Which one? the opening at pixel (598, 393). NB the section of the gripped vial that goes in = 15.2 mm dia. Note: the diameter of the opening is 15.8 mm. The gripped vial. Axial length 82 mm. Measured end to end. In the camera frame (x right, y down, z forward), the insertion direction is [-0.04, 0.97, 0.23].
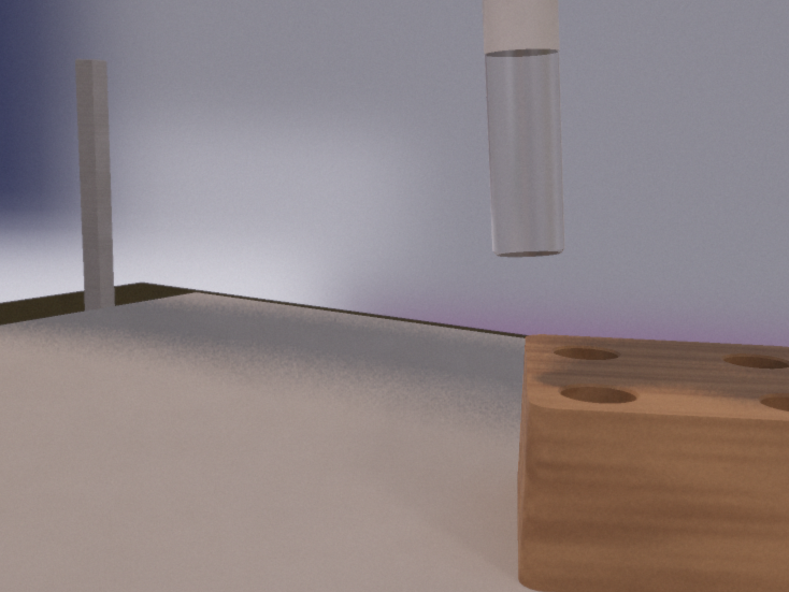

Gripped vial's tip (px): (528, 254)
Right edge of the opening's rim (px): (637, 395)
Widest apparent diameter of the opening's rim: 77 px
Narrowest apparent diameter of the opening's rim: 18 px
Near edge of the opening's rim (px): (599, 402)
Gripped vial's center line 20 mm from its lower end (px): (525, 157)
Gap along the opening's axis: 27.1 mm
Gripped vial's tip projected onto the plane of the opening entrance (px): (522, 379)
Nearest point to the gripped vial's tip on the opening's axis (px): (608, 263)
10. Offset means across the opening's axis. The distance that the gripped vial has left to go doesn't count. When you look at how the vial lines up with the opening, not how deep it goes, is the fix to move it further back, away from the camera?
No
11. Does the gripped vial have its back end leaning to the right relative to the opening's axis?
No
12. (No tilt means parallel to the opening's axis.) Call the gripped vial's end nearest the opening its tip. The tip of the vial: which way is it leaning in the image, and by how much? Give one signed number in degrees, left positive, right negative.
-5°
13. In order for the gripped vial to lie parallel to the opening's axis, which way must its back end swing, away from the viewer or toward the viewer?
Toward
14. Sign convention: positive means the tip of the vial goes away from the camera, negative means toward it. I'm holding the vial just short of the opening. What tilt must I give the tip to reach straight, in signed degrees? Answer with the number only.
2
